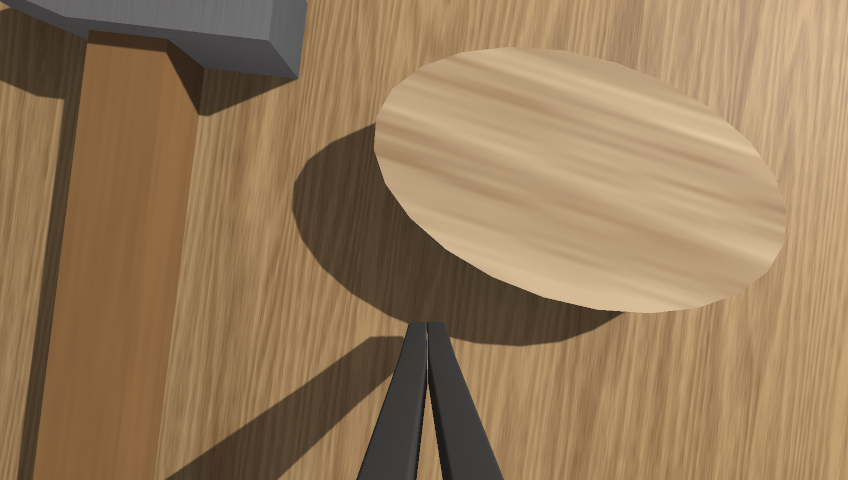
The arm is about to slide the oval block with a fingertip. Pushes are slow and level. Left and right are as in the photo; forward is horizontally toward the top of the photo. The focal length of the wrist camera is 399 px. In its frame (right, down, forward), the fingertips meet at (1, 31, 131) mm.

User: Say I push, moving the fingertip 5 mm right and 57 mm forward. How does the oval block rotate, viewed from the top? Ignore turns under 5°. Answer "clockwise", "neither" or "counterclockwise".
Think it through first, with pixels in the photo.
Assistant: The push goes from (426, 335) to (443, 162).
In the photo, it goes mostly up.
The center of mass is at (562, 186).
The push's line passes left of the center of mass.
Pushing up, left of the center of mass, turns it clockwise.
Answer: clockwise

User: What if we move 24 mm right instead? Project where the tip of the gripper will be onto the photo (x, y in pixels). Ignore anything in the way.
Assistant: (498, 335)

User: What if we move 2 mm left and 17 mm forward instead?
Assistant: (419, 282)

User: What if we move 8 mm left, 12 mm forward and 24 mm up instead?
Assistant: (396, 313)

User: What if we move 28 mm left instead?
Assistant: (341, 335)

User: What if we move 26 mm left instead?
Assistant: (347, 336)
